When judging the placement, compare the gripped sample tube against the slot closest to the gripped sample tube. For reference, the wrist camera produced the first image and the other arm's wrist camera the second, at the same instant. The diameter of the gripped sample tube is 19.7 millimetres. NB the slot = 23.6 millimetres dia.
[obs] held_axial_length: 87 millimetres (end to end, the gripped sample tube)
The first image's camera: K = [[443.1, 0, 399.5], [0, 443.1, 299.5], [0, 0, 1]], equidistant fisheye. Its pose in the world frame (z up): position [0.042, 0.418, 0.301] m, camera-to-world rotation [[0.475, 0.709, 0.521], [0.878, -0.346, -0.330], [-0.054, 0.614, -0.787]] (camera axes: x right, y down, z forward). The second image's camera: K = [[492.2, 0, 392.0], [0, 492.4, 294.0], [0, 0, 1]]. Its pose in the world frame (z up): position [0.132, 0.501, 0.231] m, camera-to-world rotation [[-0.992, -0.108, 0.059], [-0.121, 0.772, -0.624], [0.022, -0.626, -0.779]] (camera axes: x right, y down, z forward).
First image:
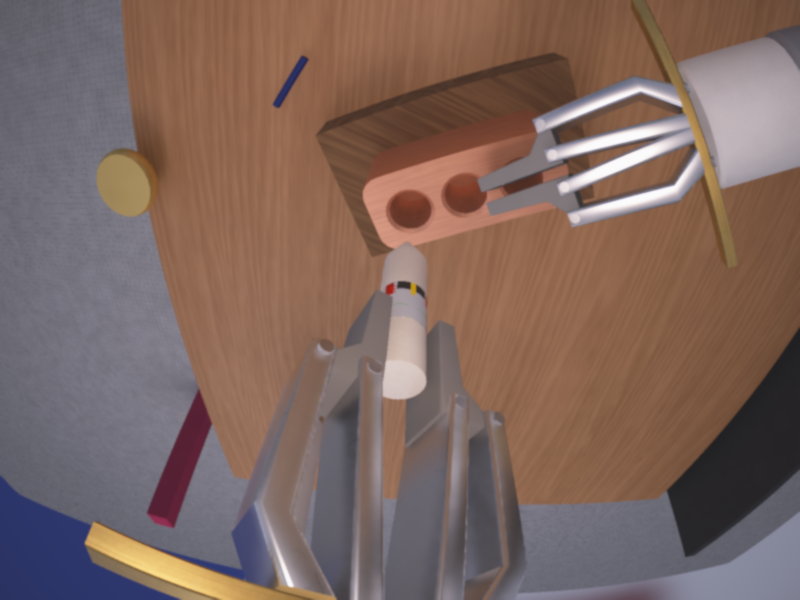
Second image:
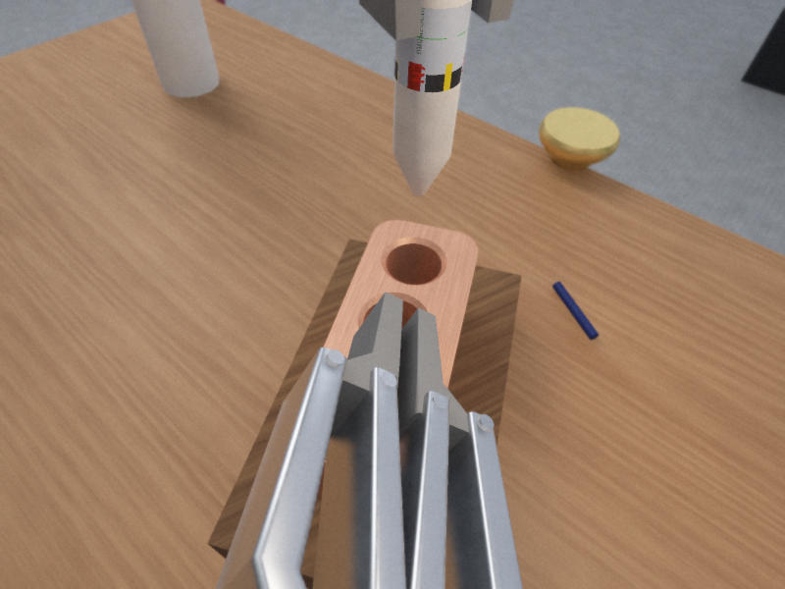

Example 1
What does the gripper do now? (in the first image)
It's lined up and straight, so guide it straight in.
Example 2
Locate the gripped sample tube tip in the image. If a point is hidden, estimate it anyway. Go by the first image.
(407, 245)
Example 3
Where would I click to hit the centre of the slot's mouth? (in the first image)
(410, 211)
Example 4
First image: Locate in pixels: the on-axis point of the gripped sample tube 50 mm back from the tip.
(402, 310)
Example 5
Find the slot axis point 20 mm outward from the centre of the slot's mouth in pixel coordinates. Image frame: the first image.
(409, 229)
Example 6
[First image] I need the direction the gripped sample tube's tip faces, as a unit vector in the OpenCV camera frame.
[0.05, -0.61, 0.79]
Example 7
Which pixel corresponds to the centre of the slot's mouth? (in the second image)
(414, 260)
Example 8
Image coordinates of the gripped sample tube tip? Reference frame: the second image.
(418, 191)
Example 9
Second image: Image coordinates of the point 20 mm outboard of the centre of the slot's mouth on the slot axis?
(417, 225)
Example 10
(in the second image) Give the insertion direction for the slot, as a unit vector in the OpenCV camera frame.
[-0.02, 0.63, 0.78]
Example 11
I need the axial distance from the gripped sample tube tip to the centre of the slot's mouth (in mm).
36 mm
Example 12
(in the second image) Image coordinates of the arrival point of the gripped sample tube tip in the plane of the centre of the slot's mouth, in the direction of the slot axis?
(413, 258)
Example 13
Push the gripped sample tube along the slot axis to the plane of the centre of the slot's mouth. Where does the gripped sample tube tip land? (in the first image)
(409, 213)
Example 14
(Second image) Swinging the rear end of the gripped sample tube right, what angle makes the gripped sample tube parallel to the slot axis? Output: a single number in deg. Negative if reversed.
-0.1
